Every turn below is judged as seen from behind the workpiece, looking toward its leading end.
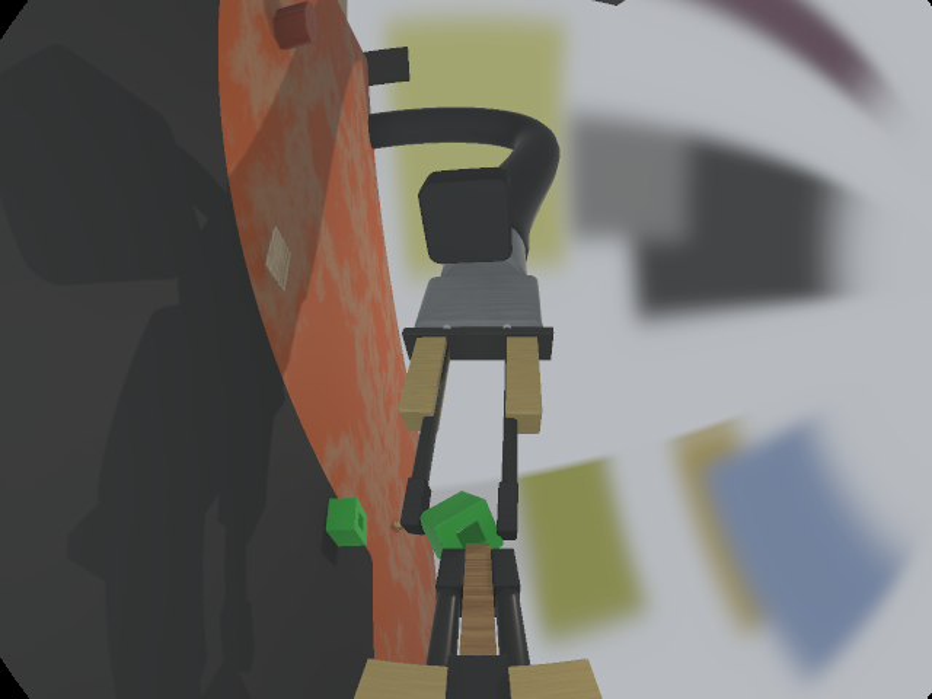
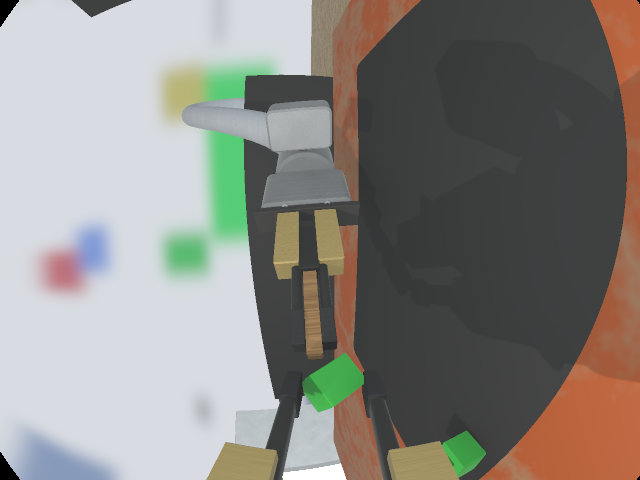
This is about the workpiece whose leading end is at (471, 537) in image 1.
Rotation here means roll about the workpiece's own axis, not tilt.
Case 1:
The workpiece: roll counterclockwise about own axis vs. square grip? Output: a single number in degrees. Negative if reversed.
-25

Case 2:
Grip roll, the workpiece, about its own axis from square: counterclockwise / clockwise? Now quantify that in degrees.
25° clockwise
